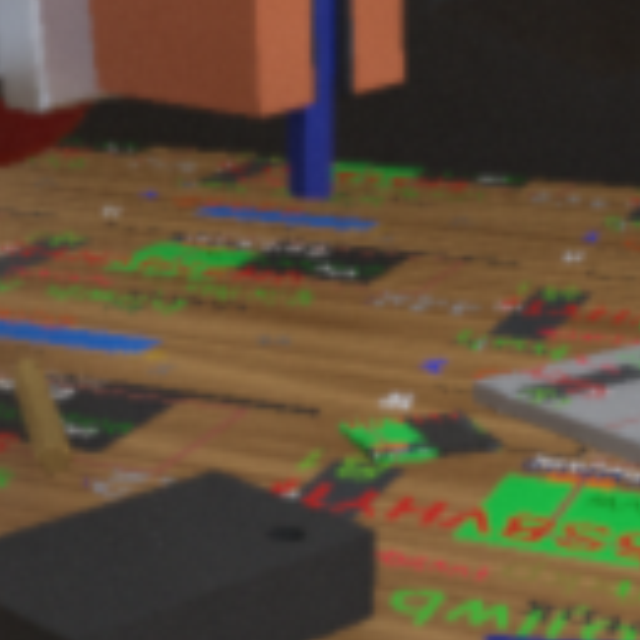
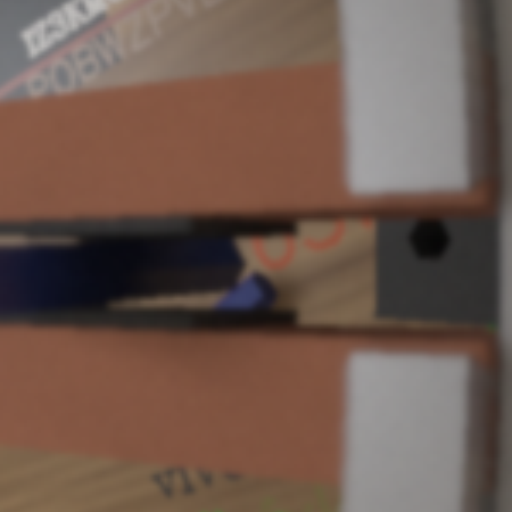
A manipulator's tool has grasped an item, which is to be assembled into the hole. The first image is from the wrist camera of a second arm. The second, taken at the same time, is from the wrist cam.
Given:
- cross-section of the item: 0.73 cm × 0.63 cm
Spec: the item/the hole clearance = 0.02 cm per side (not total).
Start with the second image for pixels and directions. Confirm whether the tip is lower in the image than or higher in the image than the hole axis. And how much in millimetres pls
Higher, 1 mm
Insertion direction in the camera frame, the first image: [-0.01, 0.90, 0.43]
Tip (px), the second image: (220, 264)
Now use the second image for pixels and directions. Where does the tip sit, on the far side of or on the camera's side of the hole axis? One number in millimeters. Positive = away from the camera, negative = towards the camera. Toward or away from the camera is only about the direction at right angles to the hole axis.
4
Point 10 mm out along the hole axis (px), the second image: (407, 242)
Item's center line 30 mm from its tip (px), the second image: (61, 274)
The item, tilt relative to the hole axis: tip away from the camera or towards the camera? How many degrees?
0°
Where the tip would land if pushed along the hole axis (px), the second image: (403, 239)
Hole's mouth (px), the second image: (429, 239)
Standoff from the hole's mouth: 60 mm
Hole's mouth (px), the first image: (287, 534)
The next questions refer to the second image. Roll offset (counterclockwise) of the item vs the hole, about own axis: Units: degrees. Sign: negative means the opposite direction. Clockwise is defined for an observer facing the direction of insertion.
3
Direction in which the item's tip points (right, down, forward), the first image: [0.00, 0.89, 0.46]
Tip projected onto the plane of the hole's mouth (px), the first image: (305, 541)
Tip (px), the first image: (311, 195)
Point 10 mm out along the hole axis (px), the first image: (287, 480)
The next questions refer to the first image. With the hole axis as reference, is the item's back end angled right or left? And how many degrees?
Left, 1°
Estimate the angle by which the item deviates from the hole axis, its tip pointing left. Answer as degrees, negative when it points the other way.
-1
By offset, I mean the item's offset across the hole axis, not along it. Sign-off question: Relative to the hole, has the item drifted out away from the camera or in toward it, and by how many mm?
In toward the camera, 3 mm
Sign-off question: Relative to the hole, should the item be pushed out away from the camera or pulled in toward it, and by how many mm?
Out away from the camera, 3 mm
